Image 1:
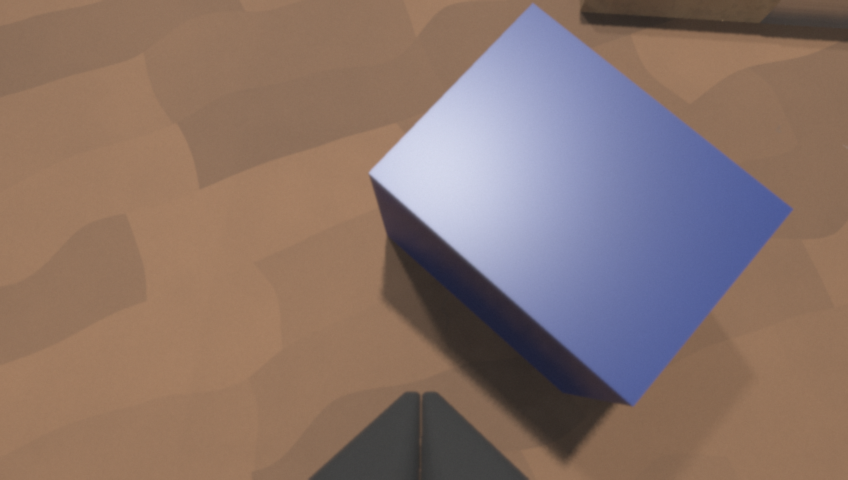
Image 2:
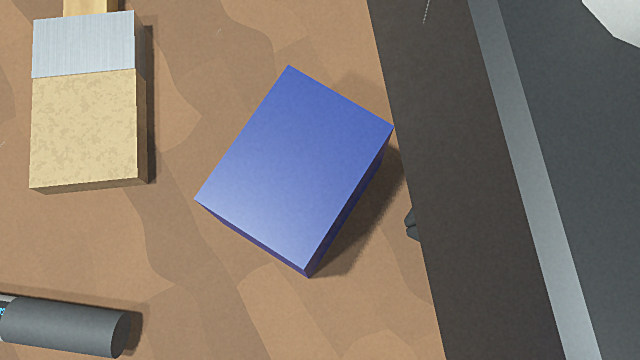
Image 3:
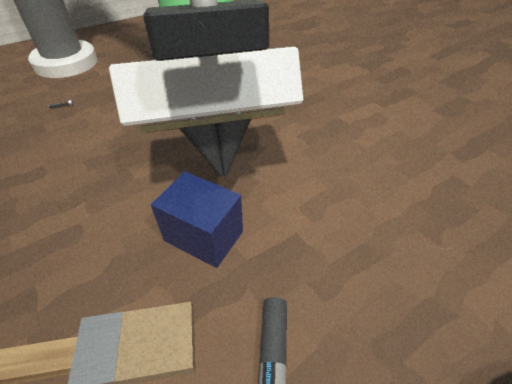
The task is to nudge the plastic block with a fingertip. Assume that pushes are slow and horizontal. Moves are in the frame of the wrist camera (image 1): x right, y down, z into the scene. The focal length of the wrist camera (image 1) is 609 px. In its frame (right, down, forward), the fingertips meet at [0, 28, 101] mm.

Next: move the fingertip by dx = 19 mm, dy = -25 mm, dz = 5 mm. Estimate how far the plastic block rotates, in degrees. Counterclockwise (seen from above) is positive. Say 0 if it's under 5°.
0

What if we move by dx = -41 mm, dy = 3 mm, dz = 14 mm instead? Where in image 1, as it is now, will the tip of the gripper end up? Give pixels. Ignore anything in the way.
[206, 407]

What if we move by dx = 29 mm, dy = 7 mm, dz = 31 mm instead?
[556, 401]

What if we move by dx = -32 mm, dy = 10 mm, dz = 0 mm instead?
[230, 469]

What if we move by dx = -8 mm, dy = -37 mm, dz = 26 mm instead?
[382, 198]
